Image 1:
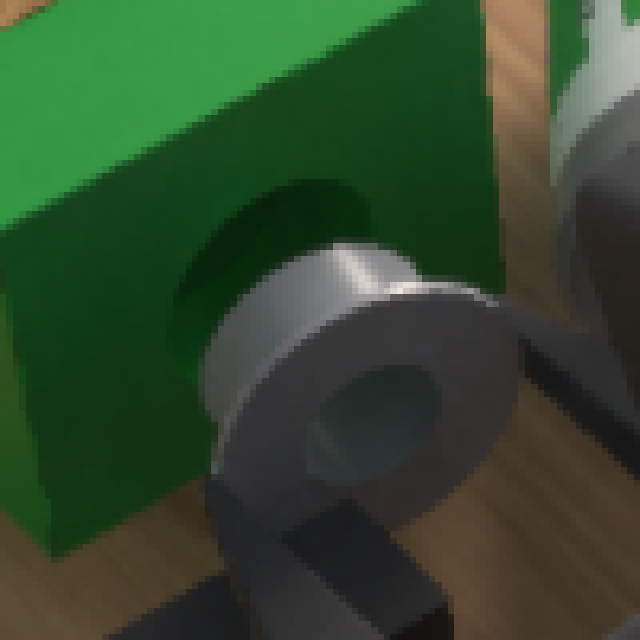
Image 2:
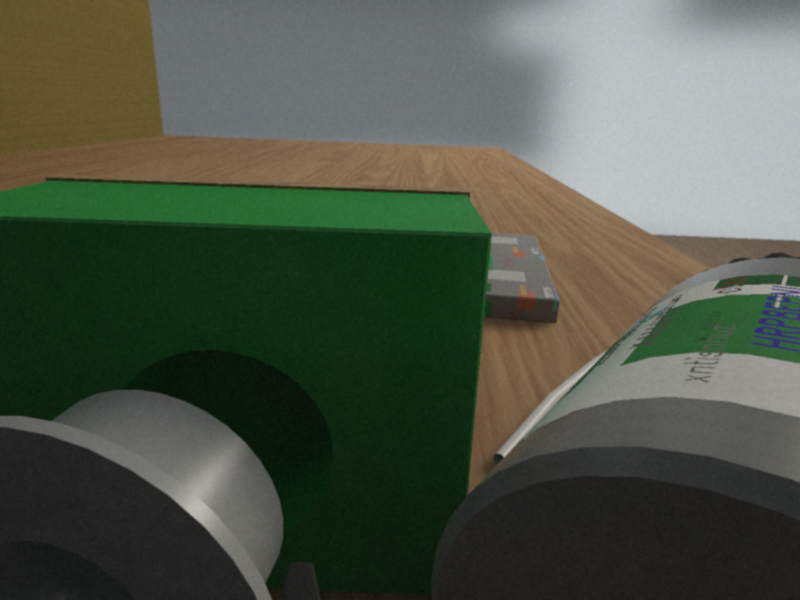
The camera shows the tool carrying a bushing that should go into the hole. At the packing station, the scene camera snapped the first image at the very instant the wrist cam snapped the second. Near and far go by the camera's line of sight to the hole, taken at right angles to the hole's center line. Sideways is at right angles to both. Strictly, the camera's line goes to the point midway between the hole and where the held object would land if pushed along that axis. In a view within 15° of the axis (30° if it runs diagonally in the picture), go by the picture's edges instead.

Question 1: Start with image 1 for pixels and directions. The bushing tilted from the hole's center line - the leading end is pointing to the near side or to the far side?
far side

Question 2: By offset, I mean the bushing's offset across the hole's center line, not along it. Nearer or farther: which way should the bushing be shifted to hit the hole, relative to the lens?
Farther

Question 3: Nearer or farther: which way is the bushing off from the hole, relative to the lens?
Nearer

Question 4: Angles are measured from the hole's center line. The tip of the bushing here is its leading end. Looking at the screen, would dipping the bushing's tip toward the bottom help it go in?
Yes

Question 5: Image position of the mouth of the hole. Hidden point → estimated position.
(273, 284)

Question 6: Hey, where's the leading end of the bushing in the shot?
(313, 344)

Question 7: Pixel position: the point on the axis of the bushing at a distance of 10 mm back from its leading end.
(343, 384)

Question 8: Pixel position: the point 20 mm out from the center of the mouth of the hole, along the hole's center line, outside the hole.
(348, 354)

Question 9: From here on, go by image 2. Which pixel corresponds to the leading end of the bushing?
(159, 504)

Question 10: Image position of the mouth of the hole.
(222, 451)

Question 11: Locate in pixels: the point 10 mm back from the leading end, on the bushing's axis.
(115, 556)

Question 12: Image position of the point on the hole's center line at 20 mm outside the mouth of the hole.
(177, 535)

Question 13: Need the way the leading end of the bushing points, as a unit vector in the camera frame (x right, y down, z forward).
[0.16, -0.33, 0.93]

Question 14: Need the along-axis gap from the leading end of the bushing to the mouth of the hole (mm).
16 mm

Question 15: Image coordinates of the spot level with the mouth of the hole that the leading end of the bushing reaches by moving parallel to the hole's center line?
(199, 439)

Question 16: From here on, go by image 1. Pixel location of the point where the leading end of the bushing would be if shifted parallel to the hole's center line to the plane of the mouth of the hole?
(251, 286)
